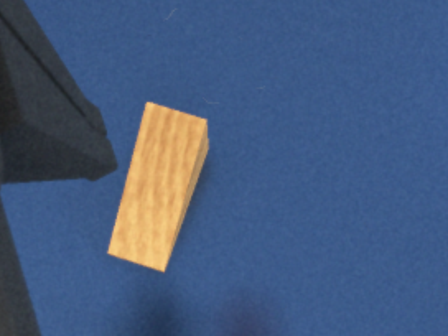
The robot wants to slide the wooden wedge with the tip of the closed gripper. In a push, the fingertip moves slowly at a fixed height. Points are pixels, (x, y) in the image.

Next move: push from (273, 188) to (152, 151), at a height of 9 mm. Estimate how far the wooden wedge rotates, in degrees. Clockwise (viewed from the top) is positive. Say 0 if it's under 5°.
-53
